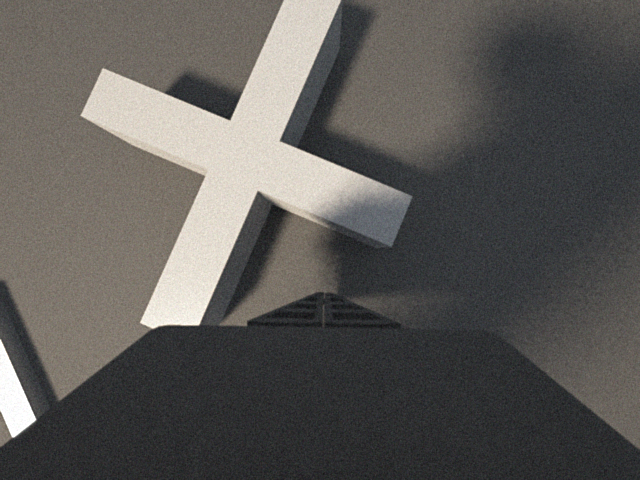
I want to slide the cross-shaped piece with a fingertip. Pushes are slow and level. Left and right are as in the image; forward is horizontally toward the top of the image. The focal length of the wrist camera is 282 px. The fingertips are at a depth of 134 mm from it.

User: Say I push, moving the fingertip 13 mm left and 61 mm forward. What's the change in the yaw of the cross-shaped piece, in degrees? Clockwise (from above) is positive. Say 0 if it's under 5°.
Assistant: -16
